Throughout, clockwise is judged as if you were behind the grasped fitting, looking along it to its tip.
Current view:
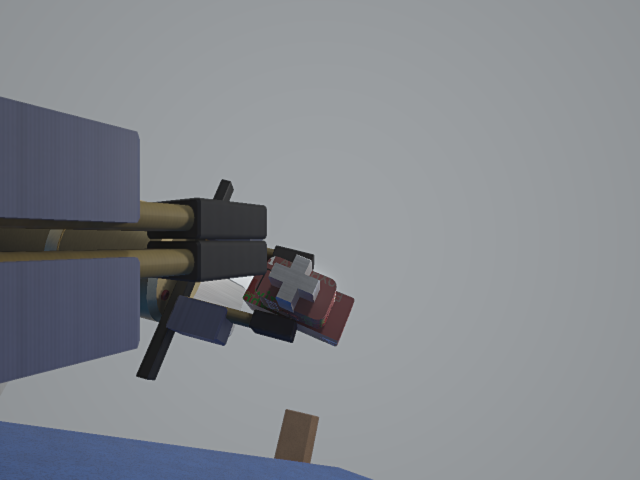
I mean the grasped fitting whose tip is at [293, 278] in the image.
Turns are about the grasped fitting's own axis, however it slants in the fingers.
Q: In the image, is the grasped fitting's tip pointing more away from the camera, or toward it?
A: toward

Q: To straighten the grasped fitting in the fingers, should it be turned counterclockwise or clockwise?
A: clockwise
